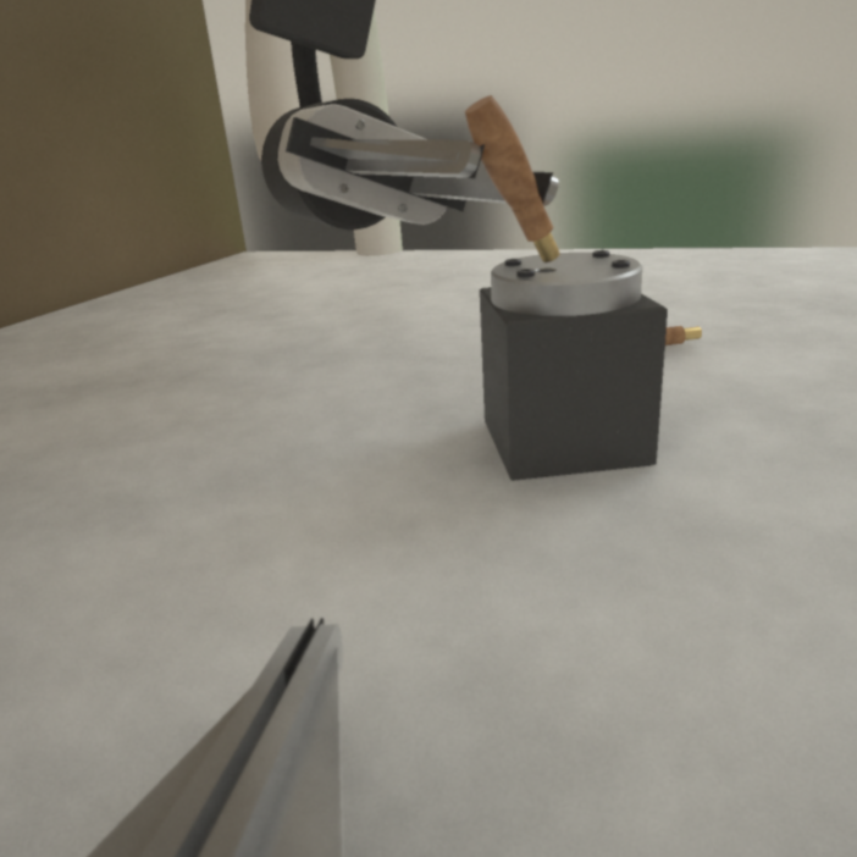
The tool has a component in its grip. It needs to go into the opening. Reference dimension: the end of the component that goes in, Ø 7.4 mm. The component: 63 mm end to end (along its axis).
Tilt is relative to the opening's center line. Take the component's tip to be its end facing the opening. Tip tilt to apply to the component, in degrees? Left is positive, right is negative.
+23°

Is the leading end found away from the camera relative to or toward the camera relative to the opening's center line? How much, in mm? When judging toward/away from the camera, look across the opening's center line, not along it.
Unclear from this view: somewhere between 4.0 mm toward and 6.0 mm away. A closer look or another angle would help.

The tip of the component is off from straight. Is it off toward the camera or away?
away

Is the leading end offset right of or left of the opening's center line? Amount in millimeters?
Right, 2.1 mm

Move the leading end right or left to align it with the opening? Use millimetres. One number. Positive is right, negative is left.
-2.1

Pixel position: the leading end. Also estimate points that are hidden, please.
[551, 257]

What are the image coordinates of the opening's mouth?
[545, 270]

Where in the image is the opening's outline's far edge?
[545, 268]

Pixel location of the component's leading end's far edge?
[550, 253]

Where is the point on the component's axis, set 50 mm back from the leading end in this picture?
[495, 139]

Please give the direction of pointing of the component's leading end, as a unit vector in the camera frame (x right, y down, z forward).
[0.50, 0.70, 0.51]

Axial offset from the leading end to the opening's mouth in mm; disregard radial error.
4.3 mm

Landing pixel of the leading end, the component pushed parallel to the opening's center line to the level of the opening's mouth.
[551, 268]
